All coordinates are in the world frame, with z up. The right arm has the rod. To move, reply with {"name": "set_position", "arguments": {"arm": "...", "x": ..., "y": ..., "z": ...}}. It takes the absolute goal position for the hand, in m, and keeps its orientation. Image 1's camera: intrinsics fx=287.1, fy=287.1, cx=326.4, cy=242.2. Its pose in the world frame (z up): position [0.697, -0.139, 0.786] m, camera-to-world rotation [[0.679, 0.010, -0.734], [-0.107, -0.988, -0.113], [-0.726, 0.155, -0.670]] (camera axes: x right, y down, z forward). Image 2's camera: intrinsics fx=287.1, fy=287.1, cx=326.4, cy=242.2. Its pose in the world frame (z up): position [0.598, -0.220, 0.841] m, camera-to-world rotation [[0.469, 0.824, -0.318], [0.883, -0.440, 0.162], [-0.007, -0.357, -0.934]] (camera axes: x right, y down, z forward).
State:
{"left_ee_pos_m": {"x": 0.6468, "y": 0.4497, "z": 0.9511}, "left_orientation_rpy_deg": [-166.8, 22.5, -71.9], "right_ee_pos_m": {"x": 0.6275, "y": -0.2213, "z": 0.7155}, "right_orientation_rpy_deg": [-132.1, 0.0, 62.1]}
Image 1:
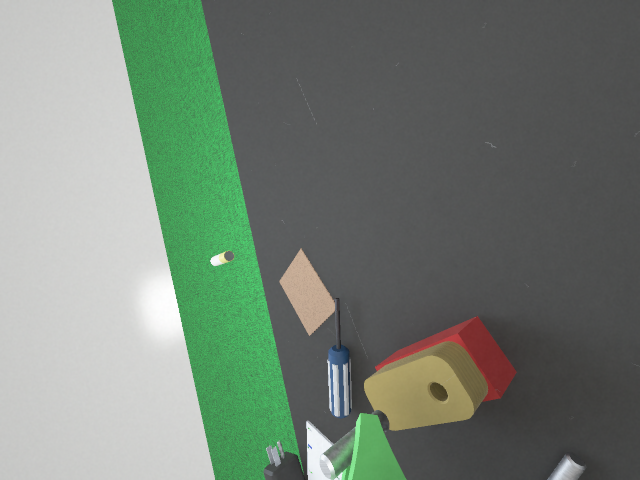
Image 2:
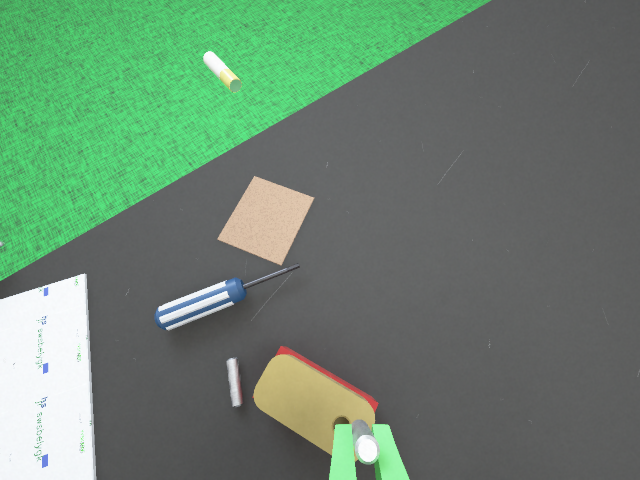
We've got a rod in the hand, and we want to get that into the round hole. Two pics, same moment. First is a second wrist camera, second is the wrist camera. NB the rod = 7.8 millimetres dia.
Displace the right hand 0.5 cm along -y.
{"name": "set_position", "arguments": {"arm": "right", "x": 0.6275, "y": -0.2263, "z": 0.7155}}

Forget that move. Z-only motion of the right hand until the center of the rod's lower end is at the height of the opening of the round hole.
{"name": "set_position", "arguments": {"arm": "right", "x": 0.6275, "y": -0.2213, "z": 0.6776}}
